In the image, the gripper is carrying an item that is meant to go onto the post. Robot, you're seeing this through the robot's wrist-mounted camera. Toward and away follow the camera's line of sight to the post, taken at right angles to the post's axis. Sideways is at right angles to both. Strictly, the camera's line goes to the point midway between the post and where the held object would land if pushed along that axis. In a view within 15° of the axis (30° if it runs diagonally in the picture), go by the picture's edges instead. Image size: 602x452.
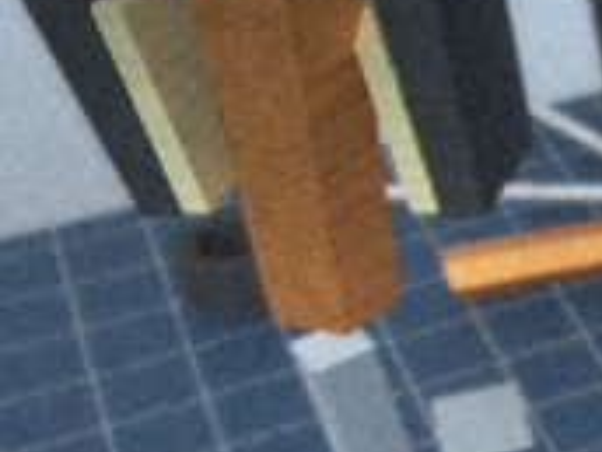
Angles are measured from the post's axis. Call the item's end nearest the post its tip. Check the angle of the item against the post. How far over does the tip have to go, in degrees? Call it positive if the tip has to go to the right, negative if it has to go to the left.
+5°
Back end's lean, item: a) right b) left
a
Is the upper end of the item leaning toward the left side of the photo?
No
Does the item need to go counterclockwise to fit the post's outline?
No
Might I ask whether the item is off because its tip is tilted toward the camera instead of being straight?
No
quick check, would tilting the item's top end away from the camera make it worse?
no
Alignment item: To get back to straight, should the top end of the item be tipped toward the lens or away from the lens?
The top end should be tipped 24° away from the lens.
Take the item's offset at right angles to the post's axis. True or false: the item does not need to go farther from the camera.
False
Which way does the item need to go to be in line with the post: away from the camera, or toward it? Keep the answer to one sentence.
It needs to go away from the camera.
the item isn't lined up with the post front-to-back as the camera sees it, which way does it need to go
back, away from the camera
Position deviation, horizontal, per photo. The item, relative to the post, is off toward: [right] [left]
Right
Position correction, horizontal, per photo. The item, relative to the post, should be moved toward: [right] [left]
Left
